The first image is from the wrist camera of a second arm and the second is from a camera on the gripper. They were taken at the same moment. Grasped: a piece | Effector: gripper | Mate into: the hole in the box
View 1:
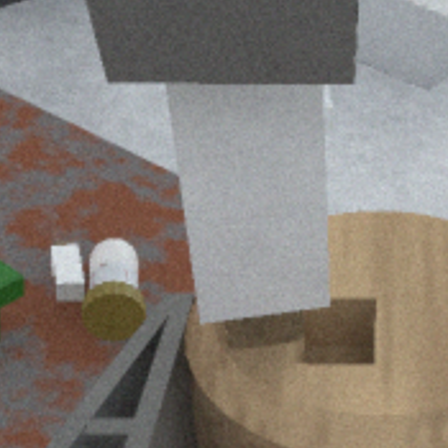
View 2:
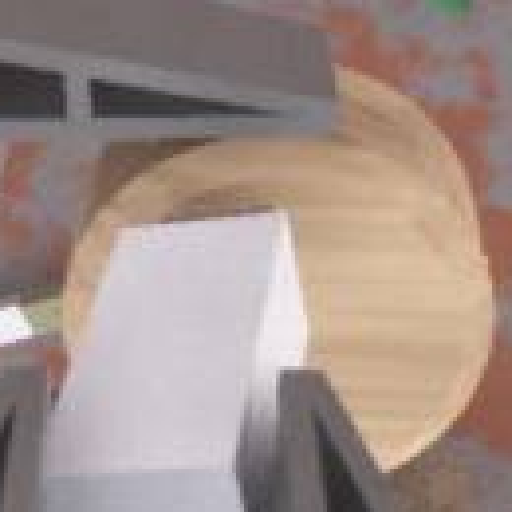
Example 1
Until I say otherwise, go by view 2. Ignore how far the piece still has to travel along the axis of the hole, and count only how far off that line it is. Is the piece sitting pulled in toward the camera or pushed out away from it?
Pulled in toward the camera, 6.1 mm.
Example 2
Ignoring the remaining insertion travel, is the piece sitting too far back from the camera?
No.
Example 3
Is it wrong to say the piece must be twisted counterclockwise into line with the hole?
Yes
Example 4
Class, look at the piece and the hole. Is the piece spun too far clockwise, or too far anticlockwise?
anticlockwise
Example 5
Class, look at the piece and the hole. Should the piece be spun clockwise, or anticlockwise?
clockwise
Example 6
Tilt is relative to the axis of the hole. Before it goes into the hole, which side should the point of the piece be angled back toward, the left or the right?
It should be angled back toward the left.
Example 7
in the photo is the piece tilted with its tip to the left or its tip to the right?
right
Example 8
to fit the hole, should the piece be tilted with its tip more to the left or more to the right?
left
